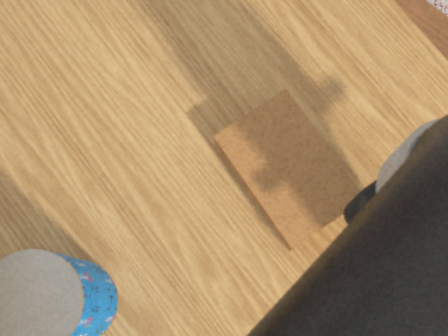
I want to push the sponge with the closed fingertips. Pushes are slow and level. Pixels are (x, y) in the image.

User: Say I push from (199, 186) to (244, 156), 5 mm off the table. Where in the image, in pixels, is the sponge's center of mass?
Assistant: (287, 170)

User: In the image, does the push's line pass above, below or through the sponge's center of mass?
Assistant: Above it

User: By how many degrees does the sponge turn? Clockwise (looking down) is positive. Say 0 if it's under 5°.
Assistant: 19
